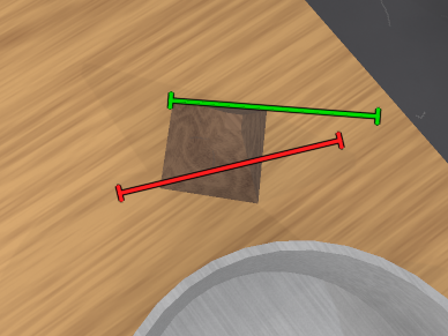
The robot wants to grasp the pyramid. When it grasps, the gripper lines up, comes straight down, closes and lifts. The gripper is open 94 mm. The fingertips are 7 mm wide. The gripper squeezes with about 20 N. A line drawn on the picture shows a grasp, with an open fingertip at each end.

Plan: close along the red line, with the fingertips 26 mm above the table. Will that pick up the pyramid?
No
